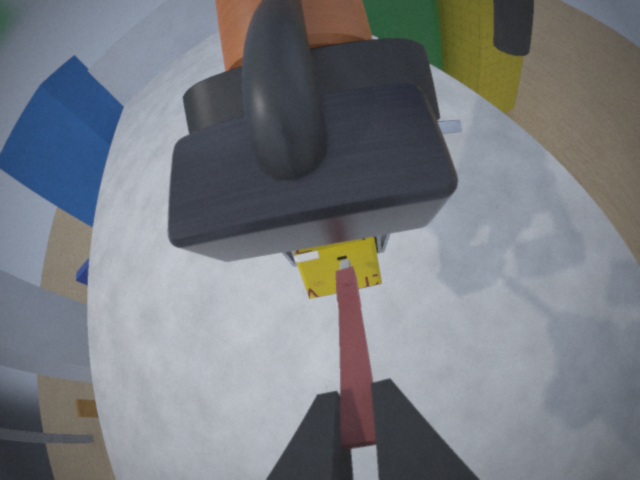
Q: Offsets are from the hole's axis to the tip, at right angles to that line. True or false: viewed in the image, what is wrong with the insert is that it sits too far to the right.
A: True

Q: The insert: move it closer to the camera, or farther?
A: Farther
